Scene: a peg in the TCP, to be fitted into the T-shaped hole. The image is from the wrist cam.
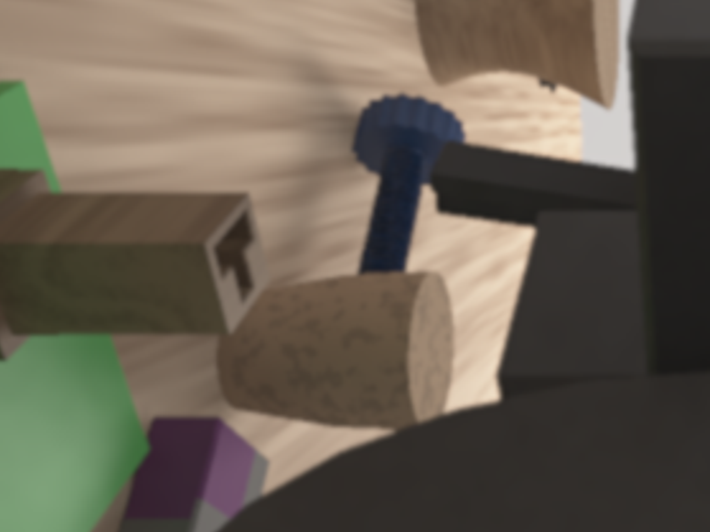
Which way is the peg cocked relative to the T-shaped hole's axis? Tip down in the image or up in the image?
up

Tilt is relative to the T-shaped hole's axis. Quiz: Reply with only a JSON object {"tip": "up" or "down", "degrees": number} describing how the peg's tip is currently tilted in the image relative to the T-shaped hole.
{"tip": "up", "degrees": 9}

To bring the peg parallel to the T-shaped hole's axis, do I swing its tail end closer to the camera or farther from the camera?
closer

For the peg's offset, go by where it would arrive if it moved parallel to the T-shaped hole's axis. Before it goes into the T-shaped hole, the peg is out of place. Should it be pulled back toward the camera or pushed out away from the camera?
Pulled back

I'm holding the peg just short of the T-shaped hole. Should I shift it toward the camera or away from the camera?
I should shift it toward the camera.

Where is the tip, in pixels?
(436, 182)

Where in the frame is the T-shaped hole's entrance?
(239, 262)

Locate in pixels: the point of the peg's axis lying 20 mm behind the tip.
(604, 208)

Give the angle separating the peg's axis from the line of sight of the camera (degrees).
79 degrees

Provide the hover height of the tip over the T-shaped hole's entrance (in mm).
20.2 mm

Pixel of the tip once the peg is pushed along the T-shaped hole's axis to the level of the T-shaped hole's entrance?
(264, 182)
